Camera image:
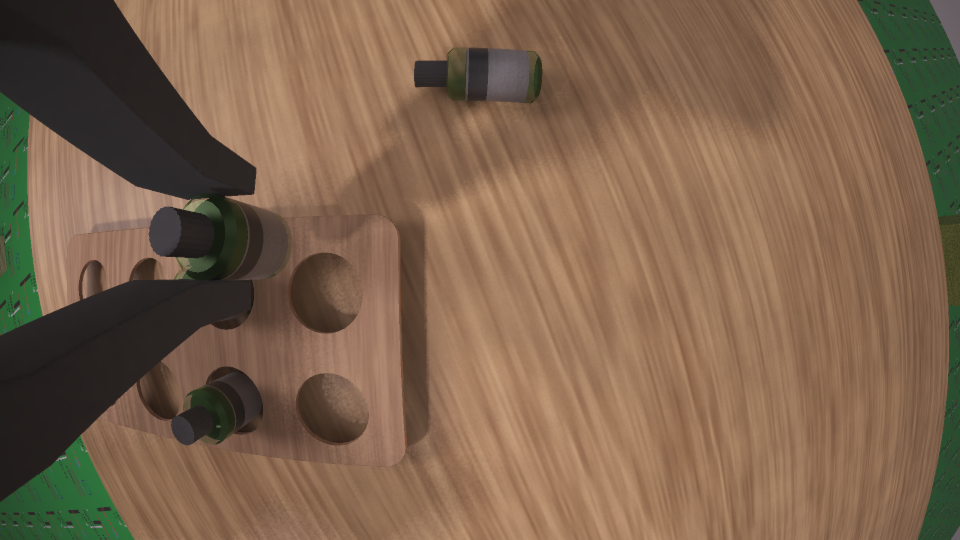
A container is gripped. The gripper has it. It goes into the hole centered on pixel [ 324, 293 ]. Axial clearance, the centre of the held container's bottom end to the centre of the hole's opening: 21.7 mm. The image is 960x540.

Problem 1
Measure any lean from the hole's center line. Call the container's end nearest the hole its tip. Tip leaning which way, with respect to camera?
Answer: Toward the camera.
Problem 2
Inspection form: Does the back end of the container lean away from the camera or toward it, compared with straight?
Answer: The back end leans 2° away from the camera.
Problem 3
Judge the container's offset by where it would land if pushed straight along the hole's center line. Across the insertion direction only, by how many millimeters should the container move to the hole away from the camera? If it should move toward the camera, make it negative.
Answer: -12.2 mm
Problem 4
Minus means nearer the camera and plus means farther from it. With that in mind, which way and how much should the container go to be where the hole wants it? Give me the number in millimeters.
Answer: -12.2 mm
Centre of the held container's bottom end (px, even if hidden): [266, 245]
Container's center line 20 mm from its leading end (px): [230, 240]
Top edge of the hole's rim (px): [324, 252]
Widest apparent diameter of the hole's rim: 81 px
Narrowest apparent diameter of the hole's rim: 74 px
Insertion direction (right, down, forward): [-0.06, 0.01, 1.00]
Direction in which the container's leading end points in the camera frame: [-0.02, 0.01, 1.00]
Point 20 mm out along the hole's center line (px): [302, 296]
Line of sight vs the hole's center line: 19 degrees
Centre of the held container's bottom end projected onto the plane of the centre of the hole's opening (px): [293, 249]
